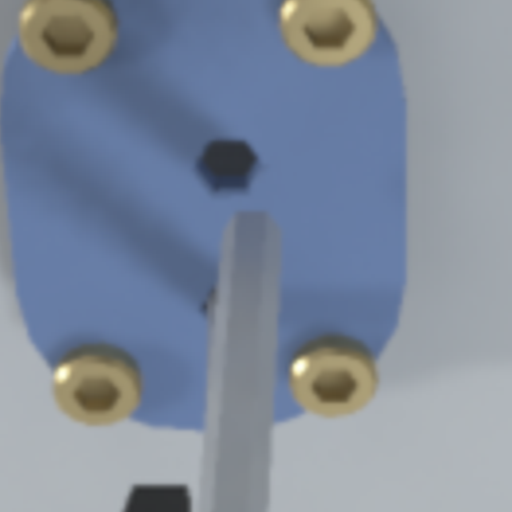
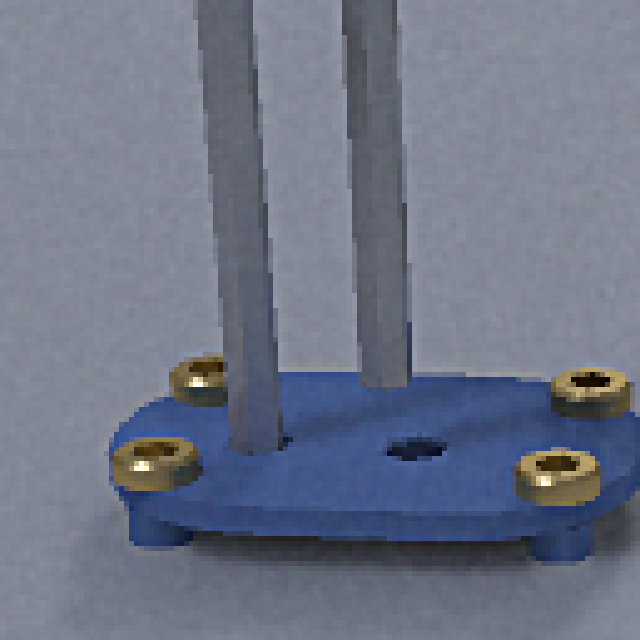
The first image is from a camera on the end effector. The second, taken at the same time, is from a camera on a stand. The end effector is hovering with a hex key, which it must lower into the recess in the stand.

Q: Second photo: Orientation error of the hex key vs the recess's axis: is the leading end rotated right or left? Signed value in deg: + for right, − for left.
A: -1
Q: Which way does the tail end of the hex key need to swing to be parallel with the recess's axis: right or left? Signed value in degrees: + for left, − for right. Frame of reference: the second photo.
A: 1
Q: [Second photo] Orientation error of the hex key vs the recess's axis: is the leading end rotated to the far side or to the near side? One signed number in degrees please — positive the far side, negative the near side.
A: -3
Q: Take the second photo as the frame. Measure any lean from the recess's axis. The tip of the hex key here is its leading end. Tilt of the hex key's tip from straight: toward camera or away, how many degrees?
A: Toward, 3°
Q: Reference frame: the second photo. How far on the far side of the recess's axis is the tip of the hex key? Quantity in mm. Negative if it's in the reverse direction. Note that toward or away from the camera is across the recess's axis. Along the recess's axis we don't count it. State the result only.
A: -1
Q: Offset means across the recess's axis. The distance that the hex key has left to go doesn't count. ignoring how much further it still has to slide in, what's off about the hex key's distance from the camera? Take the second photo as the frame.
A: it's too close
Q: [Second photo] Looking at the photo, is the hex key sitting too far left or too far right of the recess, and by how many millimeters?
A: Too far left, 2 mm
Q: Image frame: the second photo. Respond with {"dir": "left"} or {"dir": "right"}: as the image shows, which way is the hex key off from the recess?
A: {"dir": "left"}
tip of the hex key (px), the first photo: (252, 230)
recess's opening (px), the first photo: (229, 168)
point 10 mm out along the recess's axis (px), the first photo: (229, 246)
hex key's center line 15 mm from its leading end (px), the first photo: (243, 359)
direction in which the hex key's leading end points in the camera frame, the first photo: [-0.01, -0.51, 0.86]
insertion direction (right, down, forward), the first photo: [-0.06, -0.51, 0.86]
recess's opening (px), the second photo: (414, 448)
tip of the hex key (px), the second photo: (386, 384)
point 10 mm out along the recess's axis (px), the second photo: (407, 325)
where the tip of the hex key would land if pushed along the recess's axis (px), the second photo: (390, 454)
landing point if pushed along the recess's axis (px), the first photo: (251, 185)
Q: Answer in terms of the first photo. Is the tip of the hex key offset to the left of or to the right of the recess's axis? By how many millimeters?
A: 2 mm right
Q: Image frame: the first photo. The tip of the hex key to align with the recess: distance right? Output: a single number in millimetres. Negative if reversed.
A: -2
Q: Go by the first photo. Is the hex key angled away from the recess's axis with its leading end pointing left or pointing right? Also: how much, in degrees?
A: 3° right
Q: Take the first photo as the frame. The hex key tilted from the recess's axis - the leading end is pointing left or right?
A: right
